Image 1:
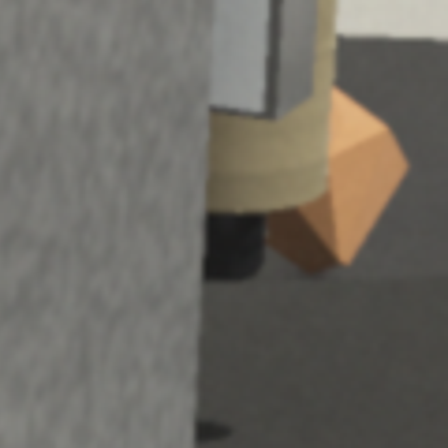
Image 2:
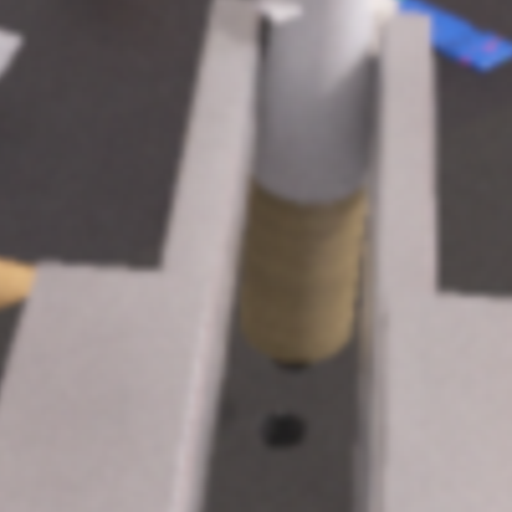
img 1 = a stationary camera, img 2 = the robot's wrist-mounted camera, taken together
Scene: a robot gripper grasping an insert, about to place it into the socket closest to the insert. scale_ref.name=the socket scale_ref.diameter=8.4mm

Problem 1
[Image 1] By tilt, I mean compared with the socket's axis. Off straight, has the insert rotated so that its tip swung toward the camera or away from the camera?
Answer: Away from the camera
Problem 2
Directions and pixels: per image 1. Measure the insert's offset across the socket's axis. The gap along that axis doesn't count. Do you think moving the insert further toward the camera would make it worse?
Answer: No
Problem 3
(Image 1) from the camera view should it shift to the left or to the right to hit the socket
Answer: to the left
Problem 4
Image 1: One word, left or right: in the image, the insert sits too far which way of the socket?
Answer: right
